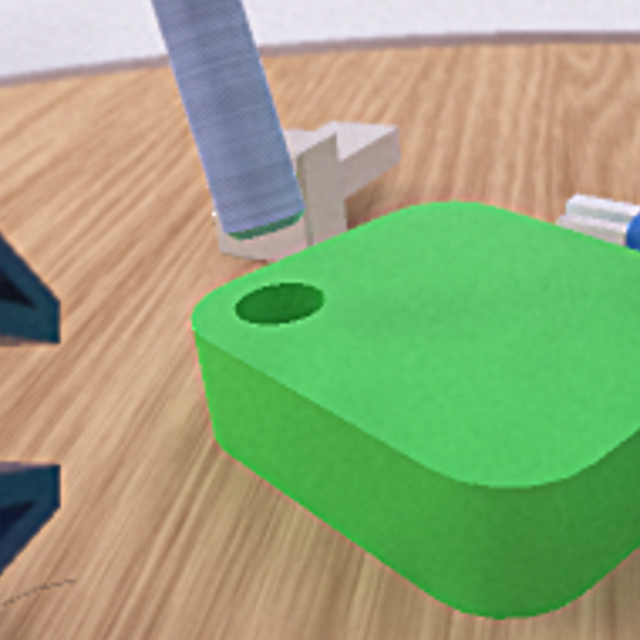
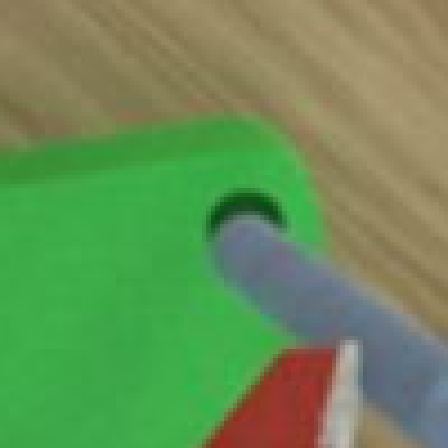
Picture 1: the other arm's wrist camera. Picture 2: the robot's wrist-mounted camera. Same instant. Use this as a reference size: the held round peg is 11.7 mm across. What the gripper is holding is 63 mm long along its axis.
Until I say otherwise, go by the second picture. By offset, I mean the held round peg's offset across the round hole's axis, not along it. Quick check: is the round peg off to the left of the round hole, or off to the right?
It's off to the left.
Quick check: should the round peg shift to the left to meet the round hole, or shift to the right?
It should shift to the right.
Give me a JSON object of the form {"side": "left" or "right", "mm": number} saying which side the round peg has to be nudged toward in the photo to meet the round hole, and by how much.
{"side": "right", "mm": 2.1}
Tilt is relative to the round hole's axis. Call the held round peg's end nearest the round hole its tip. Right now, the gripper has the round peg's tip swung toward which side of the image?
Left
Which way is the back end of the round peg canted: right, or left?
It's canted right.
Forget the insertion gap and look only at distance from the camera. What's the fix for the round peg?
Move it away from the camera.
